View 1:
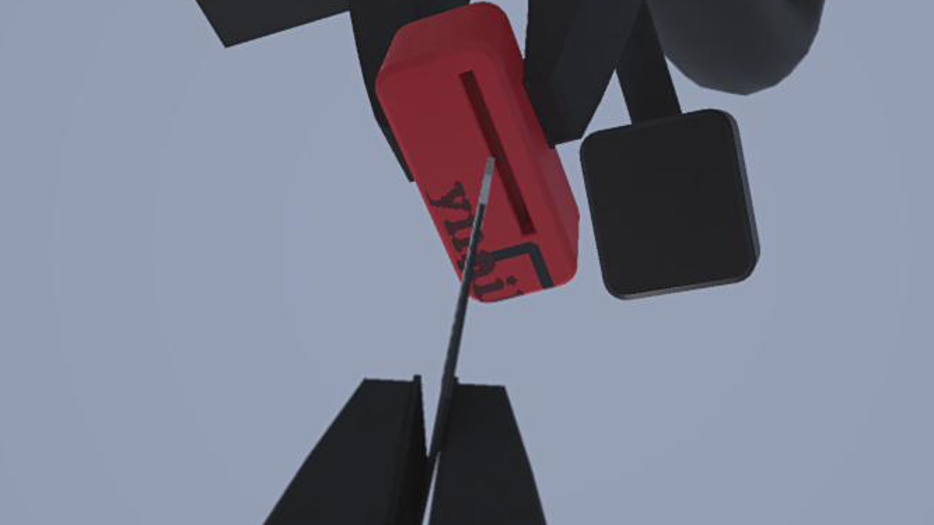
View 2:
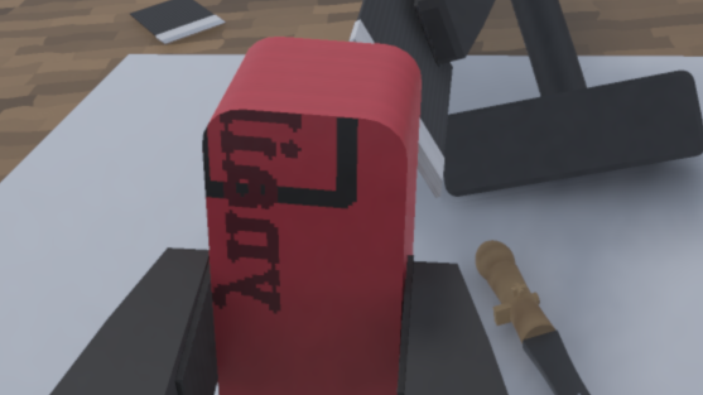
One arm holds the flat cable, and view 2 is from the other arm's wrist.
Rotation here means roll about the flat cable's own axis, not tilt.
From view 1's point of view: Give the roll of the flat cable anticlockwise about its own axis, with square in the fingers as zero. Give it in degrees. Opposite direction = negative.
-11

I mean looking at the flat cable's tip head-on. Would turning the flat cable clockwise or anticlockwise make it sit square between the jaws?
Clockwise

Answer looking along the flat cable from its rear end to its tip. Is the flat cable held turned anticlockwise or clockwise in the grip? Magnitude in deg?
Clockwise, 11 degrees

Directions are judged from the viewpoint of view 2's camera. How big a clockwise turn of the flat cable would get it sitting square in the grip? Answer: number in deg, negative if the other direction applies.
11
